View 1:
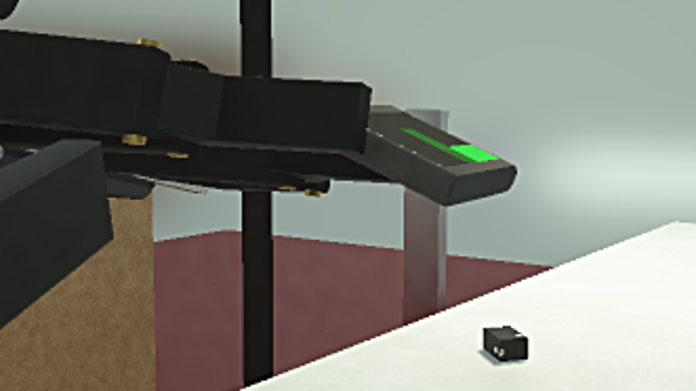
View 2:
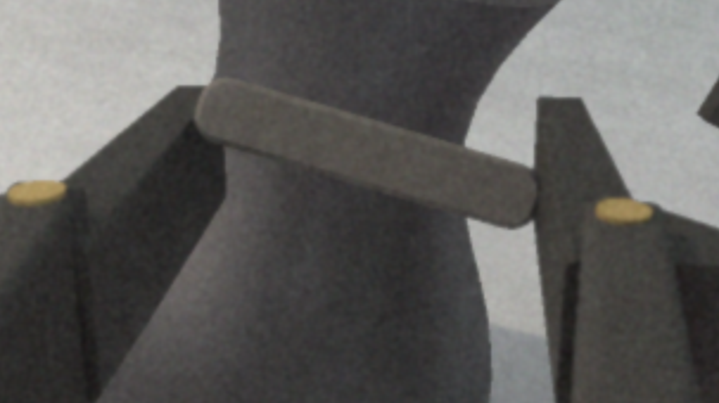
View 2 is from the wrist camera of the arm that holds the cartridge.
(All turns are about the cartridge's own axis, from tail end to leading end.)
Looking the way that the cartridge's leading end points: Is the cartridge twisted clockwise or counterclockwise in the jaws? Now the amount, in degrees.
Clockwise, 14.6 degrees
